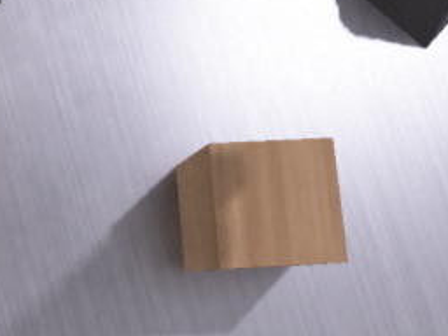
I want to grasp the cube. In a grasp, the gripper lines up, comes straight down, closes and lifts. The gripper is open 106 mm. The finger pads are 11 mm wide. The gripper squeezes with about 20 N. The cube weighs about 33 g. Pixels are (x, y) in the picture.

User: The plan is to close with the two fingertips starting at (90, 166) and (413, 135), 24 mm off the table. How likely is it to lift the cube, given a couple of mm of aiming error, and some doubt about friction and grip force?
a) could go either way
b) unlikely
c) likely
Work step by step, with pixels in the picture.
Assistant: Way in: clear.
The fingers overlap it by 14 mm from their tips.
Width at the pads: 37 mm
Once gripped, the pads press on it head-on.
Weight: about 33 g
Center of mass: (253, 209), 18 mm horizontally from the middle of where it's gripped
The pads can hold that.
Answer: c
